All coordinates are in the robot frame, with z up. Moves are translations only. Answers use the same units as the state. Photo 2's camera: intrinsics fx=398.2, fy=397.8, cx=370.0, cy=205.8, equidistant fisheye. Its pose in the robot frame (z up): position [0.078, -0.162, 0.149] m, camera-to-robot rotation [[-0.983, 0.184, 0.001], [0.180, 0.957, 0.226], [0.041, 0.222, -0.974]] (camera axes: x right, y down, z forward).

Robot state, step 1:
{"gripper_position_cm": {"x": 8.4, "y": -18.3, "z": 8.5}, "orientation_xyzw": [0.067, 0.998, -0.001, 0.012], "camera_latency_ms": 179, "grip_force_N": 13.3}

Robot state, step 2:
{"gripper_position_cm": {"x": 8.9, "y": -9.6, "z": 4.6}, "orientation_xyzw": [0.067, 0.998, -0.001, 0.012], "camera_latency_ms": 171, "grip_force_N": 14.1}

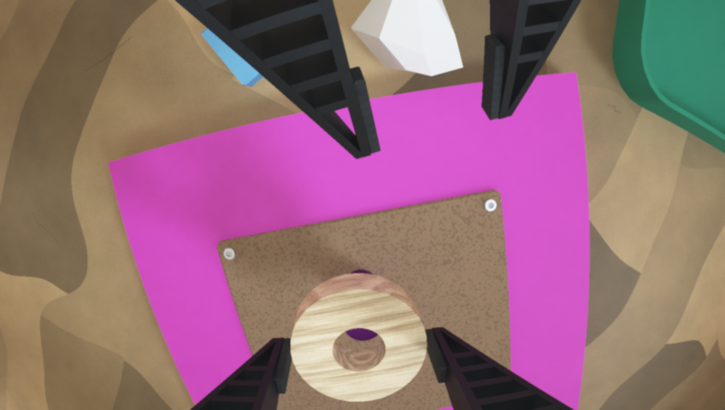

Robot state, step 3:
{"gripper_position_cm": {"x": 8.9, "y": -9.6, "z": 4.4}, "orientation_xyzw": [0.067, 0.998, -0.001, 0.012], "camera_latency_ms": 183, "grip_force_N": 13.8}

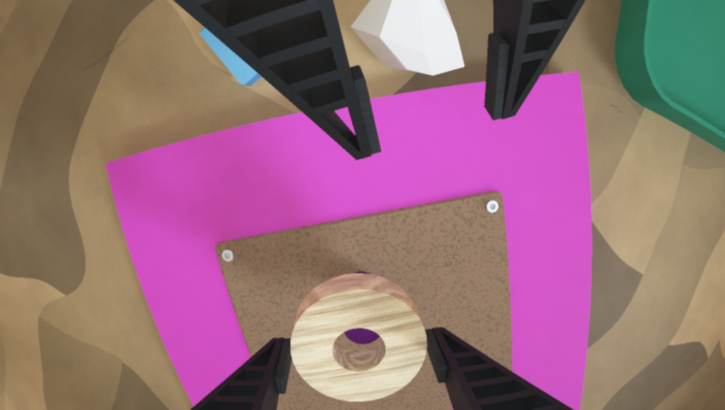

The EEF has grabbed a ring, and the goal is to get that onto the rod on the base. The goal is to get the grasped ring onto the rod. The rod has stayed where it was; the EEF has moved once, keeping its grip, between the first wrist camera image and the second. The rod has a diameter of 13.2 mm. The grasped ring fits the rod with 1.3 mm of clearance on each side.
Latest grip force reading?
13.8 N
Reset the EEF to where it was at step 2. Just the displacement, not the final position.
{"x": 0.0, "y": 0.0, "z": 0.2}
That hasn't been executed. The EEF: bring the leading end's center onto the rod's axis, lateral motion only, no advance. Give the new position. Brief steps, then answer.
Now at {"x": 8.9, "y": -9.6, "z": 4.4}
Move by {"x": -0.2, "y": 0.0, "z": 0.0}
x: 8.9 - 0.2 = 8.7
y: -9.6 + 0.0 = -9.6
z: 4.4 + 0.0 = 4.4
=> {"x": 8.7, "y": -9.6, "z": 4.4}
